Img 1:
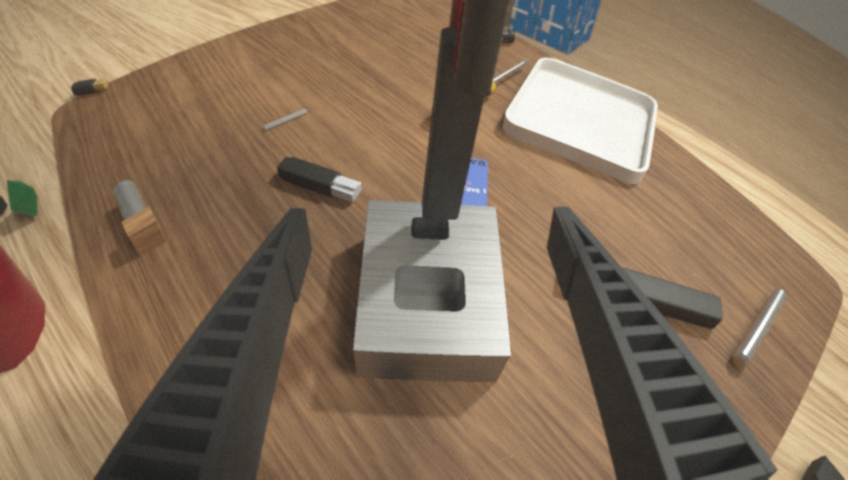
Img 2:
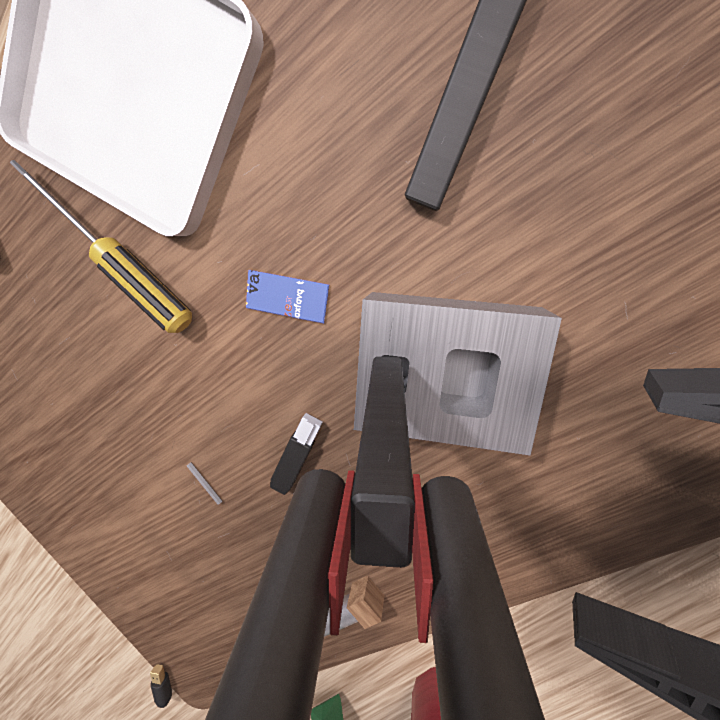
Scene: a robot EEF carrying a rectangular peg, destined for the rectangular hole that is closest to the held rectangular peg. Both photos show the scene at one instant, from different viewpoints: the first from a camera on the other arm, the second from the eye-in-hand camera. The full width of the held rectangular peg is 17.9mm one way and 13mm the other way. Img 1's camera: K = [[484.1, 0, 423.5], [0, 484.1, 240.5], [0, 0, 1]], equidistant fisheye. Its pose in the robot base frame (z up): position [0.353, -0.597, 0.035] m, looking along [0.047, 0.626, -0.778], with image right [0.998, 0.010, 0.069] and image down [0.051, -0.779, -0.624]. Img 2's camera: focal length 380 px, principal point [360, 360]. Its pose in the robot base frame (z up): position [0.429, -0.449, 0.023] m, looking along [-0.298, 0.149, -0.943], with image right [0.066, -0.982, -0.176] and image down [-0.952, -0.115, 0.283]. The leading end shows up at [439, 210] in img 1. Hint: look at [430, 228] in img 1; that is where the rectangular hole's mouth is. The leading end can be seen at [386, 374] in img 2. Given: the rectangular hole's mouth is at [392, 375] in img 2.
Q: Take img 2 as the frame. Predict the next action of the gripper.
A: Tilt the rectangular peg's tail end 5.5 deg left, pivoting on its leading end. Roll it 3.3 deg clockwise, as seen from its tail end. Shift the rectangular peg 2.7 mm right and 3.3 mm away from the camera. Then push it straight in.
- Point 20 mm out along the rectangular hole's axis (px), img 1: [433, 201]
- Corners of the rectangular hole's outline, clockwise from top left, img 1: [411, 216], [448, 218], [449, 240], [410, 238]
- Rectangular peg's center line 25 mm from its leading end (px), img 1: [445, 177]
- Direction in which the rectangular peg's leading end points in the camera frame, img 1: [-0.07, 0.54, 0.84]
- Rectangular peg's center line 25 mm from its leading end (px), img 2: [386, 395]
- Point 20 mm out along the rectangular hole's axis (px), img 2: [388, 389]
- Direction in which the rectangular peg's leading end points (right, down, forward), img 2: [0.08, -0.29, 0.95]
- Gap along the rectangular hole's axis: 11.6 mm
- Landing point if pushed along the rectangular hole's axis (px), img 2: [389, 367]
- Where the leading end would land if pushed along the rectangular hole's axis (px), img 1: [437, 225]
